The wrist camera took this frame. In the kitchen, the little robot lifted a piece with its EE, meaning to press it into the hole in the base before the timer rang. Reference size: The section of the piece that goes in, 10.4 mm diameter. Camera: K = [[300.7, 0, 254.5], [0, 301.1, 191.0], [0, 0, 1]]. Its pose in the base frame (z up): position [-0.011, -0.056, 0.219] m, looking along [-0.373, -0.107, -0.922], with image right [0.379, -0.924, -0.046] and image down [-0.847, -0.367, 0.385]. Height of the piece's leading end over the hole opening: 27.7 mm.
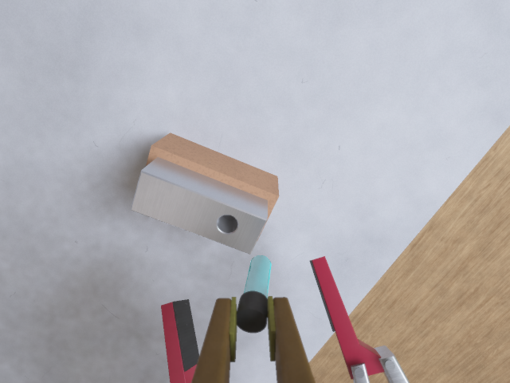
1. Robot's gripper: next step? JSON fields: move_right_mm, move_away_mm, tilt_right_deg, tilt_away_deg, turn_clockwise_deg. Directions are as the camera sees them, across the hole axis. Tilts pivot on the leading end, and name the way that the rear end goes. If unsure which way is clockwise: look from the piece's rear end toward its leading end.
{"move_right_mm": -21.0, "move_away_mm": -3.0, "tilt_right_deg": 4, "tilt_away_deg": -1, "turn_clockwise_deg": 0}
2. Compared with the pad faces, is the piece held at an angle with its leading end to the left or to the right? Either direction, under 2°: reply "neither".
right
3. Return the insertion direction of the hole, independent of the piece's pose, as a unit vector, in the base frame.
[0.00, 0.00, -1.00]
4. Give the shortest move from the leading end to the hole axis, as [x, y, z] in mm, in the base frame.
[-2.1, 21.2, 0.0]
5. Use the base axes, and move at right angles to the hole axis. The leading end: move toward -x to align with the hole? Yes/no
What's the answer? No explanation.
yes
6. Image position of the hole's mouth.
[227, 224]
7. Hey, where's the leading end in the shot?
[261, 263]
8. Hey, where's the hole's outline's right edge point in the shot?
[237, 226]
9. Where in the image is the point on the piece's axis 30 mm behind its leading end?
[253, 307]
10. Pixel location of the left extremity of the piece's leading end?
[251, 261]
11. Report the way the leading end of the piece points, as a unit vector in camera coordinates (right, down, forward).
[0.12, -0.39, 0.91]
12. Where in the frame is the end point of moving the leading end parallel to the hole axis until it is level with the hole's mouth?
[262, 234]
